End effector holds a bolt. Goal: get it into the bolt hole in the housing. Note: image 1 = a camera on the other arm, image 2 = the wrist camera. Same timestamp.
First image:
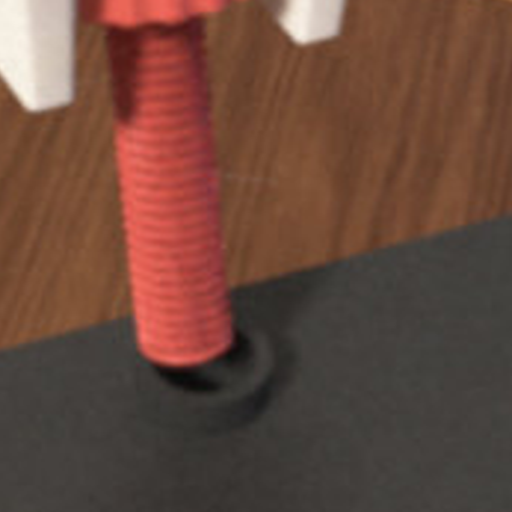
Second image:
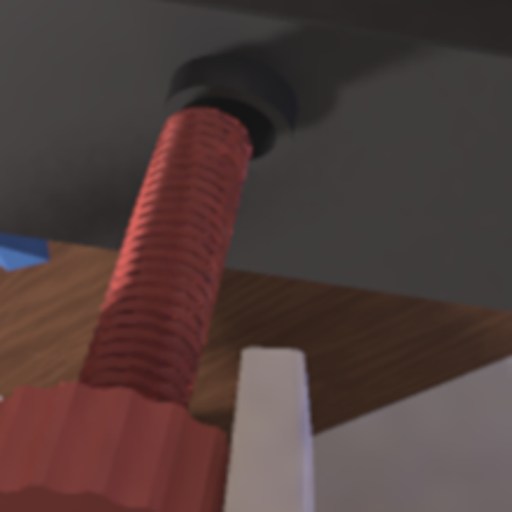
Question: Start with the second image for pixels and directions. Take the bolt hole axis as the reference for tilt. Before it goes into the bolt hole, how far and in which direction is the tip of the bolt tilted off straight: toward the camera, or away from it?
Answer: 11° away from the camera
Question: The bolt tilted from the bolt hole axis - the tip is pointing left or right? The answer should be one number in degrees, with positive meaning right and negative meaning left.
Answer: 2
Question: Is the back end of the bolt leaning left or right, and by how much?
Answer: Left, 2°
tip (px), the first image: [185, 339]
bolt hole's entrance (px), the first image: [203, 356]
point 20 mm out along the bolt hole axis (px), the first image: [201, 210]
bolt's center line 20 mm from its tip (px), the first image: [168, 171]
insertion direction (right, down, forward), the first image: [0.01, 0.73, 0.68]
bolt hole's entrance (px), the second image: [227, 130]
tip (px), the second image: [207, 141]
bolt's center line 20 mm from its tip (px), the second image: [167, 276]
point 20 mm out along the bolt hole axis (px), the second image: [191, 284]
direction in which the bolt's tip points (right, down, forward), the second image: [0.08, -0.72, 0.69]
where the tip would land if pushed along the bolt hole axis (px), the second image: [211, 123]
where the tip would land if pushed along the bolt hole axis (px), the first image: [185, 356]
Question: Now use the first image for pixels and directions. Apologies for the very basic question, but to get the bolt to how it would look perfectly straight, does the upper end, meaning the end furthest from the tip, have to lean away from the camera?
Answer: No
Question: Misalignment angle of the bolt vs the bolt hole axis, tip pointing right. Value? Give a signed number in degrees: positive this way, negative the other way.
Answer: 4
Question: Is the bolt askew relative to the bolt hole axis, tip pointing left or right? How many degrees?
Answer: 4° right
